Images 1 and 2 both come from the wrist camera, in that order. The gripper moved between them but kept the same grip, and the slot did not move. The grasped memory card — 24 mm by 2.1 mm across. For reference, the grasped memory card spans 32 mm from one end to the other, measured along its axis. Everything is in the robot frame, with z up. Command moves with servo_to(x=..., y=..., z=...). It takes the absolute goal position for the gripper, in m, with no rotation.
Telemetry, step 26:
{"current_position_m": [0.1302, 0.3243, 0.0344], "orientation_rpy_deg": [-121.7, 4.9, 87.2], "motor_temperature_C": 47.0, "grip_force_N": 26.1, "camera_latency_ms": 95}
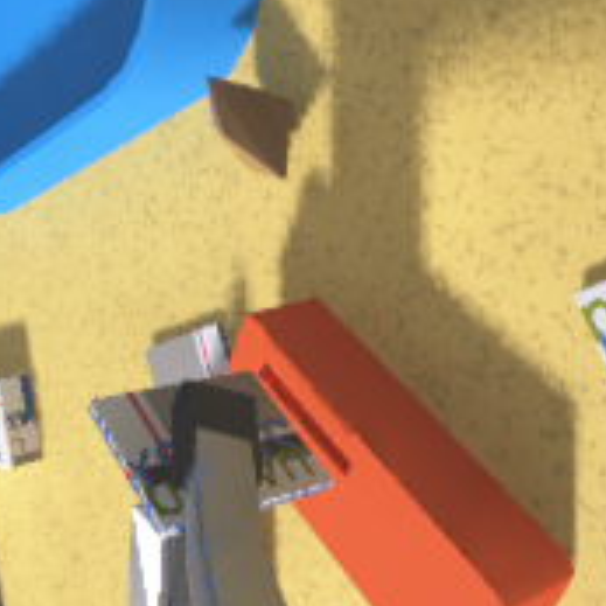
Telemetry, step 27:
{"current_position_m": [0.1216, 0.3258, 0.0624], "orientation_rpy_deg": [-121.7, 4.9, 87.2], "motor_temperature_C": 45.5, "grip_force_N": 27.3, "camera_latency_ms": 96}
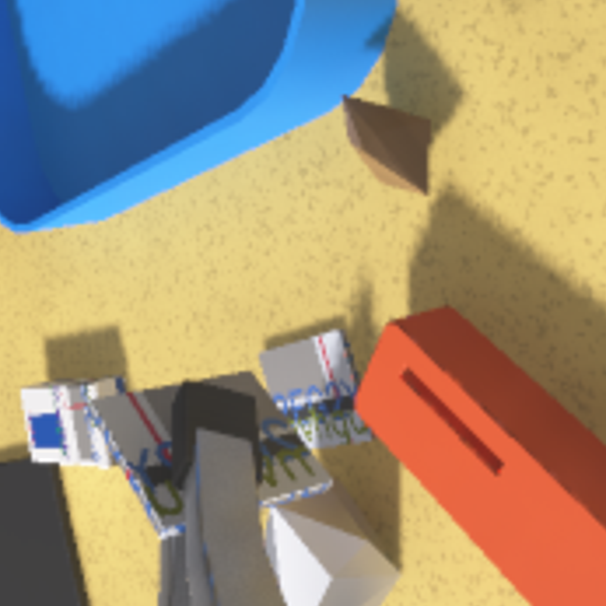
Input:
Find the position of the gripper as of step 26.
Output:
[0.1302, 0.3243, 0.0344]
